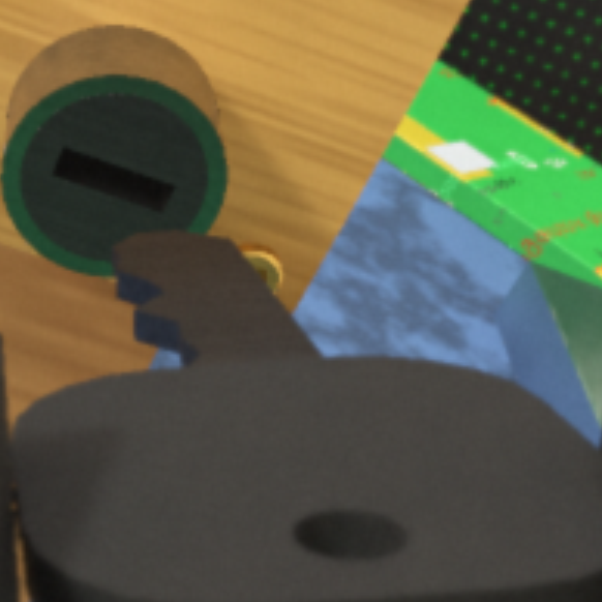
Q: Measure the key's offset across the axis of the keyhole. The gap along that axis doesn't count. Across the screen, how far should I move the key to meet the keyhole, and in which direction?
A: 2.9 mm to the left
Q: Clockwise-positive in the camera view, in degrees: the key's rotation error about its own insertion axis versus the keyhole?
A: -23°
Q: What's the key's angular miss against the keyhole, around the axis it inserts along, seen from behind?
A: 23 degrees counterclockwise
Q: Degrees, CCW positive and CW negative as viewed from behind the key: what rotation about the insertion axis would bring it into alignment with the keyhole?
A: -23°
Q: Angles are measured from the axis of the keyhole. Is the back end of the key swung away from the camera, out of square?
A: No
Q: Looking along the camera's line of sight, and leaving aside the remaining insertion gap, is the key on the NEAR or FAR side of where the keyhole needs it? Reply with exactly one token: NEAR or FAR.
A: NEAR
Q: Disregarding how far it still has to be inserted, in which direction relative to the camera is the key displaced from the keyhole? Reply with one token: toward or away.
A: toward
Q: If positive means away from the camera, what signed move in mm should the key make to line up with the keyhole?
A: +3.9 mm
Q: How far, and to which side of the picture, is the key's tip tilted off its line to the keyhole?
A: 7° to the left
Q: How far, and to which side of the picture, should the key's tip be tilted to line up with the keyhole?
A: 7° to the right
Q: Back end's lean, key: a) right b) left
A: a
